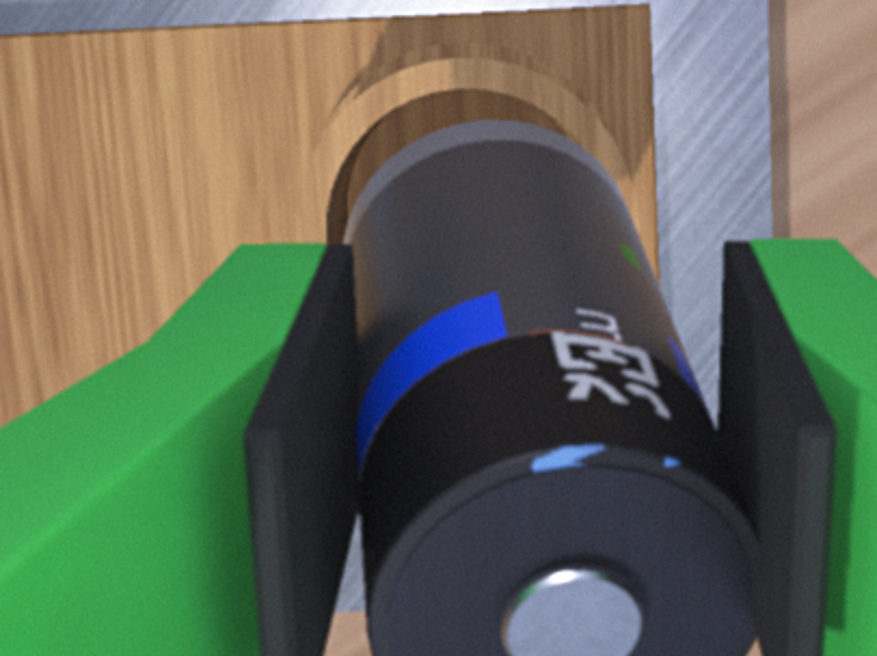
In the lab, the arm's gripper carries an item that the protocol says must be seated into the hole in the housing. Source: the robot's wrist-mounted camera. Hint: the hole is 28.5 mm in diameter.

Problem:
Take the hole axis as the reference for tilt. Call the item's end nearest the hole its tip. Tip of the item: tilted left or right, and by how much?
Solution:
Left by 5.1°

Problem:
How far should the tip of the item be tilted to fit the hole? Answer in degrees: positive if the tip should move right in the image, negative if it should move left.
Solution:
+5.1°

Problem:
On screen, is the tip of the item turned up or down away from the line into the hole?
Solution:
up

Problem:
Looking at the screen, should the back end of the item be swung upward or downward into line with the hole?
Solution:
upward

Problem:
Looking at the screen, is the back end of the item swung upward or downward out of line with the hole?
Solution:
downward

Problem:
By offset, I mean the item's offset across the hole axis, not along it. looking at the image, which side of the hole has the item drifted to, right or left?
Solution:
right

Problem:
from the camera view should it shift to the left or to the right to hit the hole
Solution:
to the left

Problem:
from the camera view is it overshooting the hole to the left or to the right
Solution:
to the right
